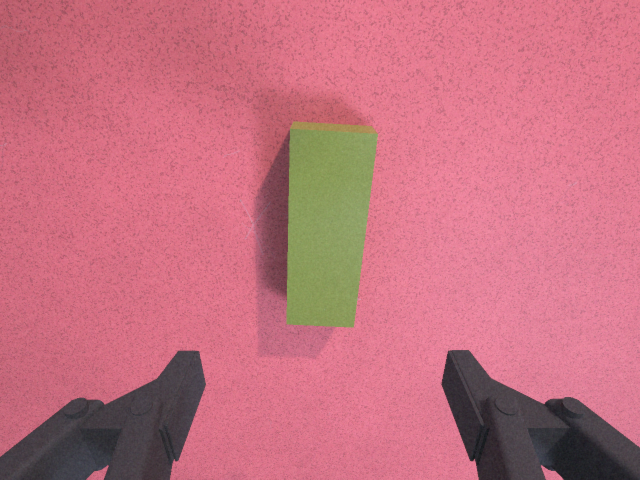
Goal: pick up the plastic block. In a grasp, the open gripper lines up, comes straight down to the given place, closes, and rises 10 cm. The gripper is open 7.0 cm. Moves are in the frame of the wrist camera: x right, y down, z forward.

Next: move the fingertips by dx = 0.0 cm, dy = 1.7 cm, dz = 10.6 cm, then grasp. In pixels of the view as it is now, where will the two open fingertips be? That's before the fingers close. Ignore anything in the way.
(261, 331) and (380, 331)

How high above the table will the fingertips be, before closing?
1.1 cm

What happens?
The fingers miss it, and close on air.
